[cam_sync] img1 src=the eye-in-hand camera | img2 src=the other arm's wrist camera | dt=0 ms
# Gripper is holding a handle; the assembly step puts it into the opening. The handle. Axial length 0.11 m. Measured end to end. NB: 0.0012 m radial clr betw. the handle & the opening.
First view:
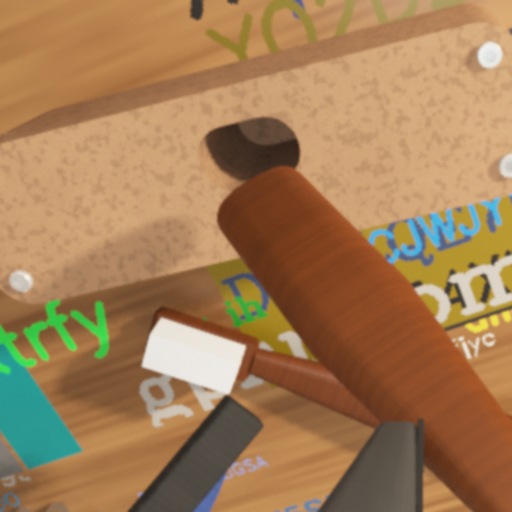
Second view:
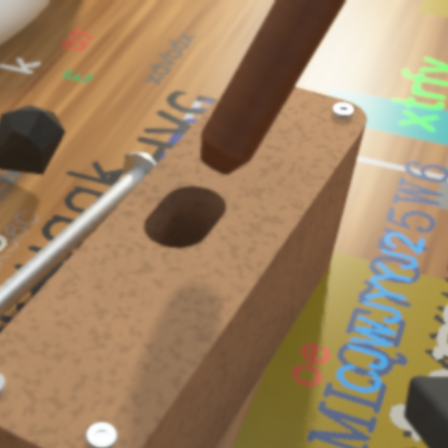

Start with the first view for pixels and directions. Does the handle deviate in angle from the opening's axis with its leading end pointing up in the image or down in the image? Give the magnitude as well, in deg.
9° up
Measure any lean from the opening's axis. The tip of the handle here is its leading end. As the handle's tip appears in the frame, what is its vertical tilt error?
Tip tilted up
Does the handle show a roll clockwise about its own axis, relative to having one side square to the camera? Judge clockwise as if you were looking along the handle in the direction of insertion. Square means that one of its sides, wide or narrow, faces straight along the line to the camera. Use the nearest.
yes
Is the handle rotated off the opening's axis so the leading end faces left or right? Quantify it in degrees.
29° left
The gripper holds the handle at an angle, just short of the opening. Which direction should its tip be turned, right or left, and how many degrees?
Right, 29 degrees
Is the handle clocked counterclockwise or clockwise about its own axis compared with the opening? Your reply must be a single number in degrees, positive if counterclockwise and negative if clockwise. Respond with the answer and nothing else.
9
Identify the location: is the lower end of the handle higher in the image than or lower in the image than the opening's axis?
lower
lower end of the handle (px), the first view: (254, 194)
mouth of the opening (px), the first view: (249, 154)
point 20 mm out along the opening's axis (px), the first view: (225, 186)
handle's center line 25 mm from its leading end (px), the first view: (313, 262)
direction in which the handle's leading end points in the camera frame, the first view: [-0.49, -0.54, 0.68]
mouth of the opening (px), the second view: (185, 216)
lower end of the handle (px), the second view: (216, 163)
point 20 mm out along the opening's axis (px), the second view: (192, 119)
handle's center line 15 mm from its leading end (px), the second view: (264, 81)
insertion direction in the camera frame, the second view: [0.04, 0.66, 0.75]
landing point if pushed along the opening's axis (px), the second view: (211, 218)
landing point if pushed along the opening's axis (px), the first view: (265, 175)
